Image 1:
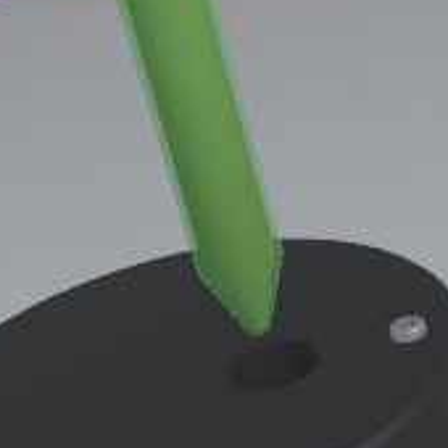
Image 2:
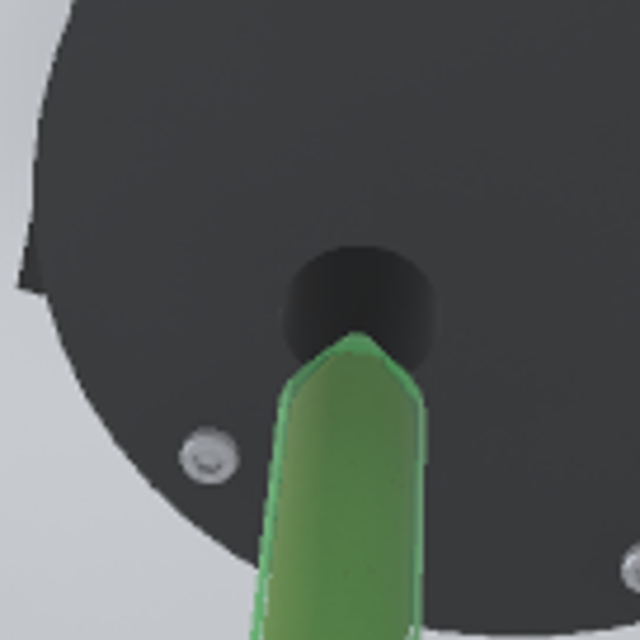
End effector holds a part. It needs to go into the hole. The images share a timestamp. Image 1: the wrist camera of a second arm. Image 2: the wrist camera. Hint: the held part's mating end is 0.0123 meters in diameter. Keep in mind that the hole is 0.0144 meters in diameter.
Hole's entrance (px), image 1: (271,365)
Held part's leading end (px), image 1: (259,330)
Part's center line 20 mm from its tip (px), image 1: (224,204)
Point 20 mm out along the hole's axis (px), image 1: (237,242)
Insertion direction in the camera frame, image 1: [0.21, 0.88, 0.43]
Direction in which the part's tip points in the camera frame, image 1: [0.22, 0.87, 0.43]
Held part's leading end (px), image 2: (356,348)
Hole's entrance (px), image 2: (360,318)
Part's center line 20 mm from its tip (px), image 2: (347,476)
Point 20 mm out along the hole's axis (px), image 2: (351,440)
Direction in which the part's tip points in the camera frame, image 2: [0.06, -0.62, 0.78]
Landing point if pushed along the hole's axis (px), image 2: (359,313)
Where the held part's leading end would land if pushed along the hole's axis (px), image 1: (269,367)
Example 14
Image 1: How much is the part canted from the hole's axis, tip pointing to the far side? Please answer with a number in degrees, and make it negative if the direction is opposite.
0
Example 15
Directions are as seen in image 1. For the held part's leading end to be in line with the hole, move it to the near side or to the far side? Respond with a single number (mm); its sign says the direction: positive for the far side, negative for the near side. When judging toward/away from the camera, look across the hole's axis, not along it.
0.4
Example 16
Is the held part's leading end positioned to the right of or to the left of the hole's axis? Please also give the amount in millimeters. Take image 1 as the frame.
0.3 mm left
